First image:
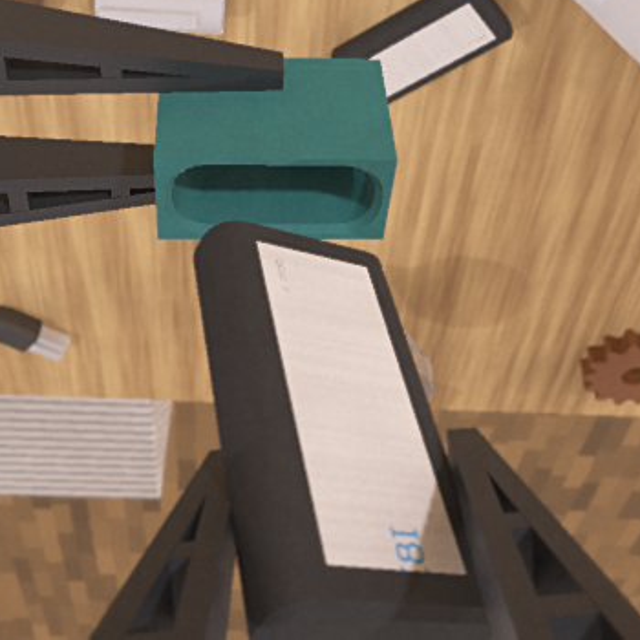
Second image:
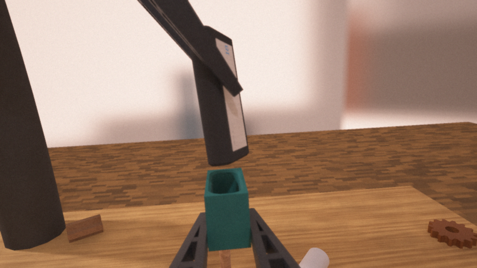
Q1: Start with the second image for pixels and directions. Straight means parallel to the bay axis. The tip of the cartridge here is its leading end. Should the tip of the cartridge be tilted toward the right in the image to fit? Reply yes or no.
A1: no
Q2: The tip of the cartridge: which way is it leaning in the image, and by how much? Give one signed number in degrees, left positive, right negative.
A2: -5°
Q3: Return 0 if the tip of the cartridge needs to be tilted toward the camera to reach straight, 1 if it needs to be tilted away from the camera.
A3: 1
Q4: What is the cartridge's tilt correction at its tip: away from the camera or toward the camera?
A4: The tip needs 7° away from the camera.
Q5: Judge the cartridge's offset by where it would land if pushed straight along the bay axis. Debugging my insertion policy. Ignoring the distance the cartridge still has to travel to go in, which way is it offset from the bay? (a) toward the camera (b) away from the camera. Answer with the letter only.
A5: b
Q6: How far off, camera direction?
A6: 2 mm too far from the camera.
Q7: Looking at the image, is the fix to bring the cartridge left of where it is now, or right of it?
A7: The fix is to bring it left.
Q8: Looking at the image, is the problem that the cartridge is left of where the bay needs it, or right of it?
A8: It's right of it.
